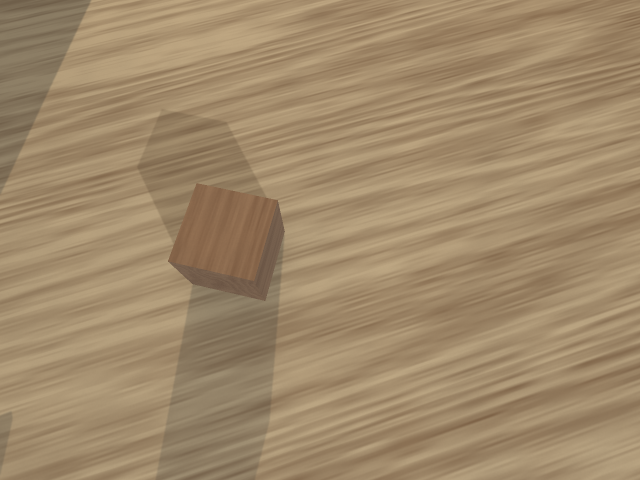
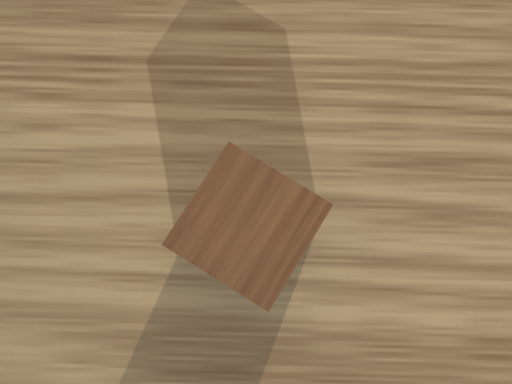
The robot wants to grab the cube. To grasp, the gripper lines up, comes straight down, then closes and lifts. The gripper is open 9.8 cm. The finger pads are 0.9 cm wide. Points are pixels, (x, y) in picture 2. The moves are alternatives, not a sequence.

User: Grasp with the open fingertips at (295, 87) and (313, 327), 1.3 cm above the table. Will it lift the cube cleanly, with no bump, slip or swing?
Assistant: No.

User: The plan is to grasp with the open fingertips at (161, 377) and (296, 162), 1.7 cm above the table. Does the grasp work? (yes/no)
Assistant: yes

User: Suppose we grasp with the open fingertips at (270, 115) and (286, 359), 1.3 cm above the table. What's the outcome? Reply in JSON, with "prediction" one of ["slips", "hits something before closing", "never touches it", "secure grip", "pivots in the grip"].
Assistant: {"prediction": "secure grip"}

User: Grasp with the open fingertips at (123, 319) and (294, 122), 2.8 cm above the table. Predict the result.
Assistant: It's held firmly, and lifts cleanly.

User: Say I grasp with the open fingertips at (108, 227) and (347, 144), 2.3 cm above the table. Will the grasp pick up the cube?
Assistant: No.

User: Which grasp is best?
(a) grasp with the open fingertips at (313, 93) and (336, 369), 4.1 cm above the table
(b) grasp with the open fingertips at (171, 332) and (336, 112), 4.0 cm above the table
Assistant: (b)

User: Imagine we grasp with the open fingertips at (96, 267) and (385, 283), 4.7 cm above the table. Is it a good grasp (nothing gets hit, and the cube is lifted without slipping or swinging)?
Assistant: No

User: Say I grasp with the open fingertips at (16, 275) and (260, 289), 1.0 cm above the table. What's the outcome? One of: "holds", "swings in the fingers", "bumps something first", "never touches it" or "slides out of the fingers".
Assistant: bumps something first

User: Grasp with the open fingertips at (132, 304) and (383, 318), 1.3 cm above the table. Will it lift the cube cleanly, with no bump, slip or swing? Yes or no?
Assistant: No
